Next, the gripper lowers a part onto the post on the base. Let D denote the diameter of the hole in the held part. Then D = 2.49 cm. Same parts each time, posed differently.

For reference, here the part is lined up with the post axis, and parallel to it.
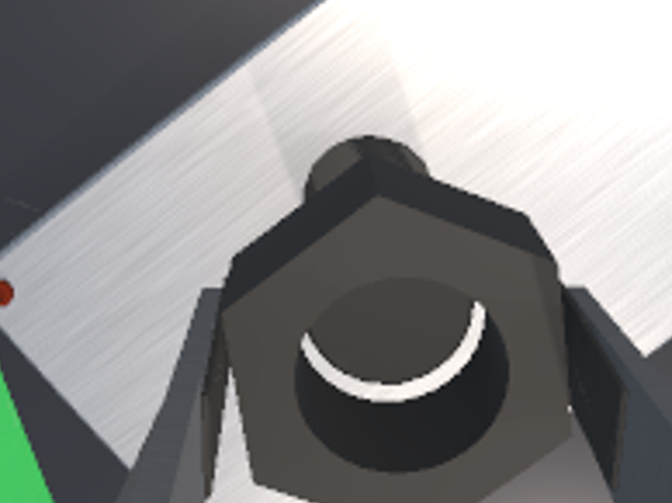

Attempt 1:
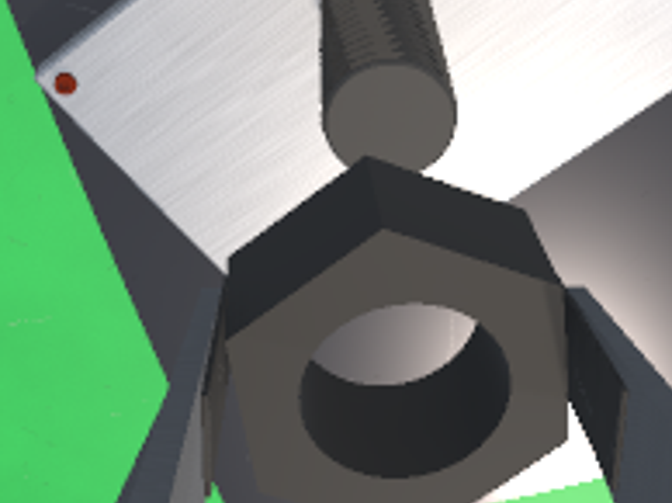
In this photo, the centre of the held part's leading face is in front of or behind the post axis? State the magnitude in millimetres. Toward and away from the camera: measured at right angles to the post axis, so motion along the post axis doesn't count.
in front, 1.2 mm
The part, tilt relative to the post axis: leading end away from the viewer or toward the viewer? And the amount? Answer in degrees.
away, 5°
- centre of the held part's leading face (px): x=387, y=307
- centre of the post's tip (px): x=390, y=123
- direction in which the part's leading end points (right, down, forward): [-0.05, -0.35, 0.93]
